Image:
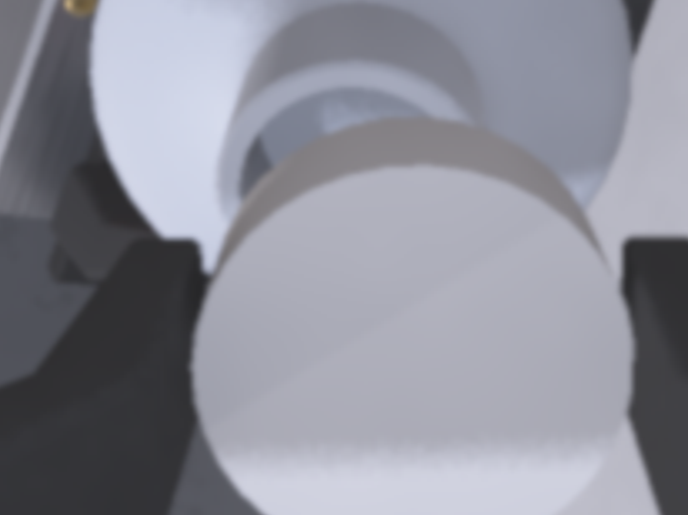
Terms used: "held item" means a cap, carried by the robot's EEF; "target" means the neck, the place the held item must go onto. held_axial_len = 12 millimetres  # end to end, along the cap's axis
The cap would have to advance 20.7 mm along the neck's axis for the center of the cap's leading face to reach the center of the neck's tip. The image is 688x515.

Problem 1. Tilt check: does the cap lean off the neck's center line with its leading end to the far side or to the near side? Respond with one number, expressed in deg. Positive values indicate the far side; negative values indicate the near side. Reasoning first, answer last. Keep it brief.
If it were straight, the cap would be seen about 32° from end-on
It's seen about 26° from end-on
Its rear end leans 32 - 26 = 6° to the near side, so its leading end points to the far side
Answer: 6
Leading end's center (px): (409, 302)
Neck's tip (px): (353, 193)
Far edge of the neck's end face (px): (350, 309)
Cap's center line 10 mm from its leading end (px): (413, 359)
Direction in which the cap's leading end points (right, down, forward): [-0.03, -0.26, 0.96]
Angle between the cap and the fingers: 2°
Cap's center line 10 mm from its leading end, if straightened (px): (410, 369)
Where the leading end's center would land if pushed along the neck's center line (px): (408, 194)
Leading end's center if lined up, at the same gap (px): (345, 301)
